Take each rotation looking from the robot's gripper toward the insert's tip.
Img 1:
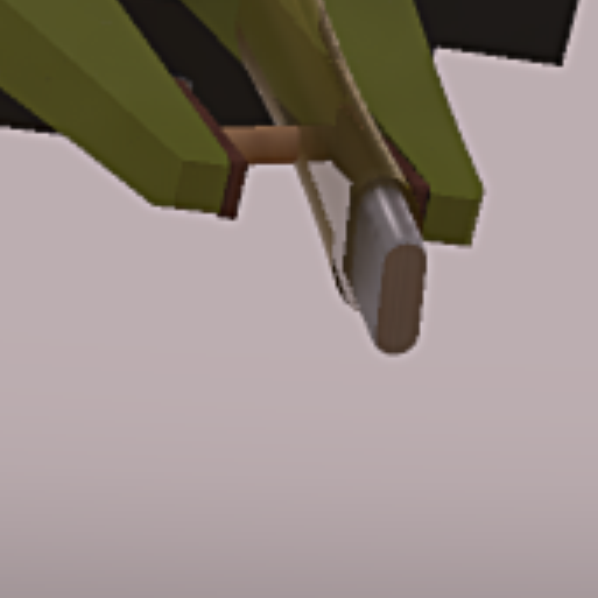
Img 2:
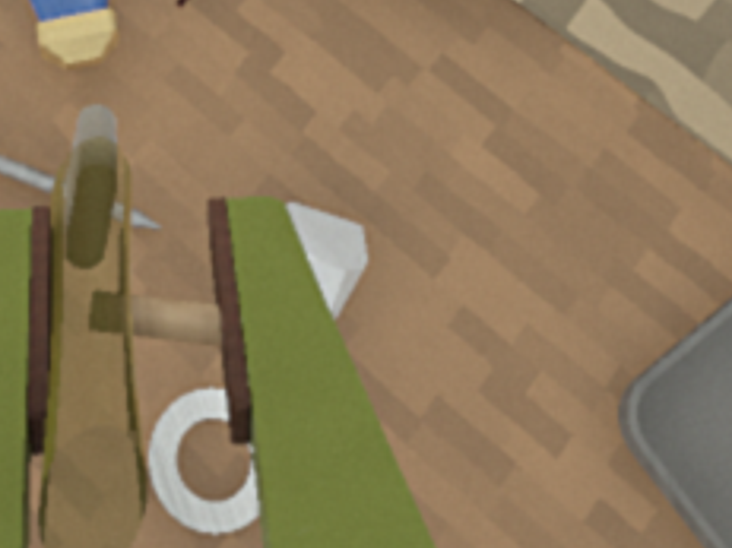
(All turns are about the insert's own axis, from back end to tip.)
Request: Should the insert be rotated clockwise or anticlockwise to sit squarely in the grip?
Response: Anticlockwise
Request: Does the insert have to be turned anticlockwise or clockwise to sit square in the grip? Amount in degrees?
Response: 11.9 degrees anticlockwise
